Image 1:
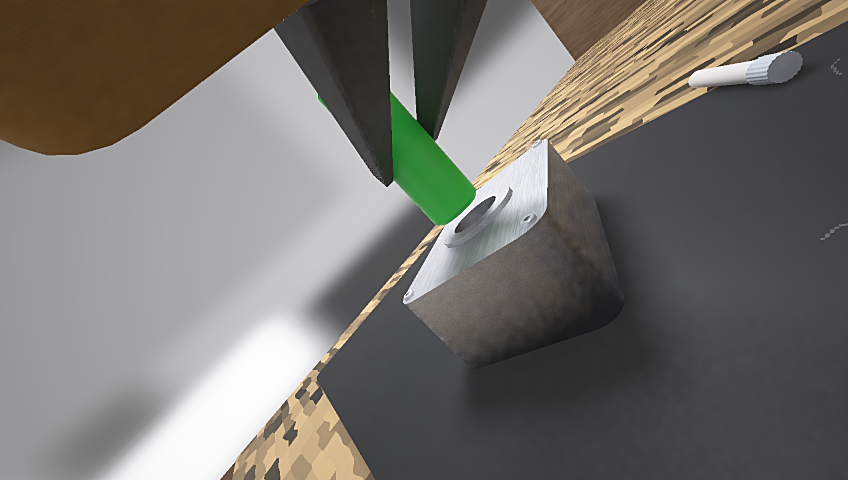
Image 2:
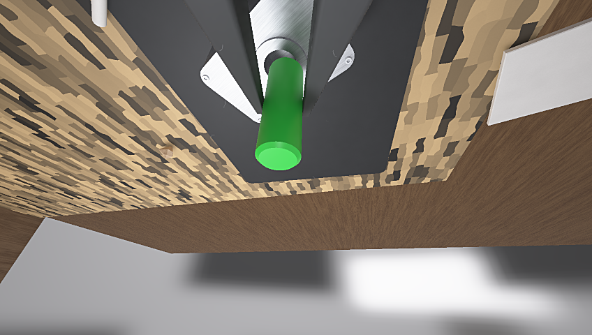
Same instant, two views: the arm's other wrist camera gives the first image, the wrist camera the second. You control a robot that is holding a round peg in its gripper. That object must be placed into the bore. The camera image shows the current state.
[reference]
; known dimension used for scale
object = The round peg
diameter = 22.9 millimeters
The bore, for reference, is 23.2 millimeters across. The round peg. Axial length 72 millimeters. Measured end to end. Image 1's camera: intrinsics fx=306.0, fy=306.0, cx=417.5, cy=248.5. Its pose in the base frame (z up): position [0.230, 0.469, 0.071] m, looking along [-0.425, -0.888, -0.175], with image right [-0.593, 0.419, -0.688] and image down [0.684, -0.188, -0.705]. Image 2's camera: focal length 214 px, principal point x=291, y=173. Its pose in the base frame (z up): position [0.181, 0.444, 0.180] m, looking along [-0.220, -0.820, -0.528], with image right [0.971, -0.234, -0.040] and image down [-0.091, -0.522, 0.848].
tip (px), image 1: x=458, y=210
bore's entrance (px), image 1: x=474, y=214
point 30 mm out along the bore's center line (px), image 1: x=427, y=162
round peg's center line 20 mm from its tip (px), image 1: x=426, y=175
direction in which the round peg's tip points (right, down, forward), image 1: [0.68, 0.71, 0.17]
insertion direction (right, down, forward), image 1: [0.69, 0.70, 0.18]
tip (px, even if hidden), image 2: x=286, y=72
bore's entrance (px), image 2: x=280, y=67
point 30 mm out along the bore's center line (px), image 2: x=277, y=95
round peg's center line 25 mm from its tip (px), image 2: x=283, y=97
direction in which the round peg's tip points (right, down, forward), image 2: [0.04, -0.85, 0.53]
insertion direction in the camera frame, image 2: [0.04, -0.85, 0.53]
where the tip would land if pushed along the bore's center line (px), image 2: x=286, y=66
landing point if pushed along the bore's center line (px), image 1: x=468, y=221
